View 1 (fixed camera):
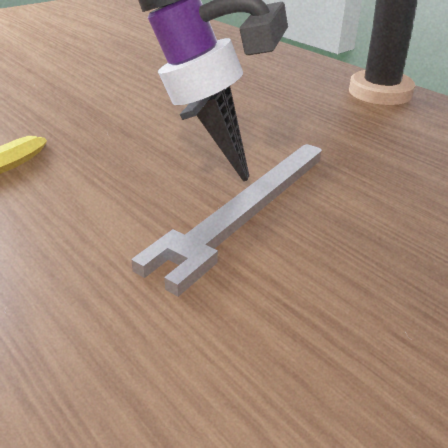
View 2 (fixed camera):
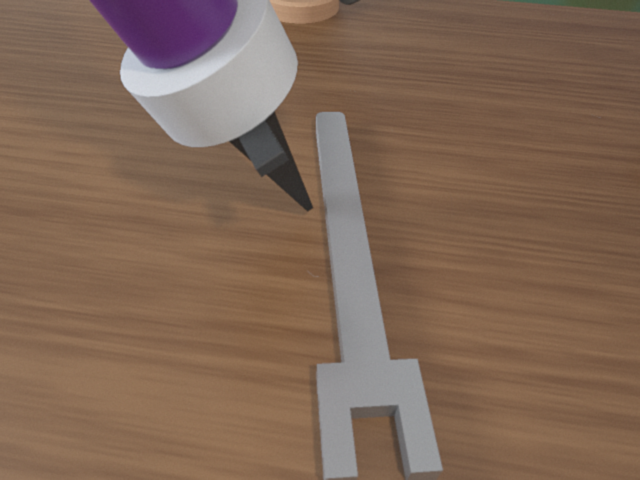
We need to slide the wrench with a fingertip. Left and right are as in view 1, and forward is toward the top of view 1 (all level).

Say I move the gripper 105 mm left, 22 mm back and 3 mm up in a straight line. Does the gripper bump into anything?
No.
